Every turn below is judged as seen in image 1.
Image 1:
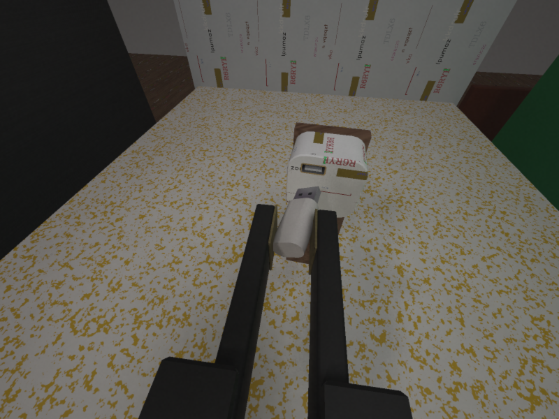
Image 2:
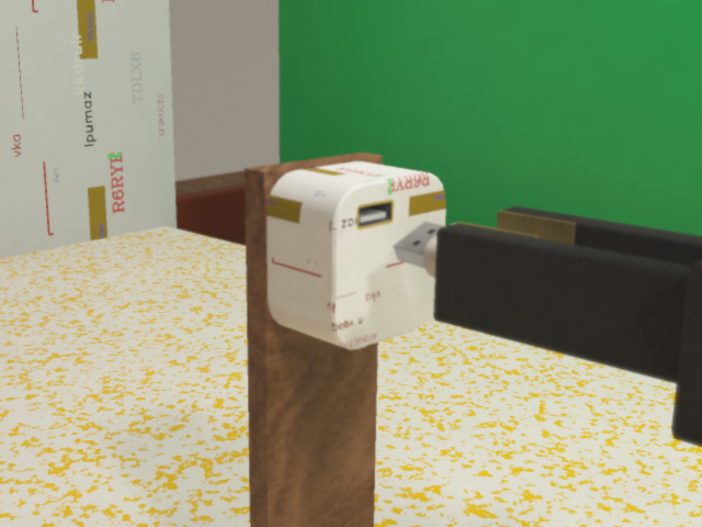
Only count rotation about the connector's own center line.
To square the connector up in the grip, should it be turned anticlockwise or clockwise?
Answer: Clockwise
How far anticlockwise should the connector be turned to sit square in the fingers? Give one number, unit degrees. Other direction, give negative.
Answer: -25
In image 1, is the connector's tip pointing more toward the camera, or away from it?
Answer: Away
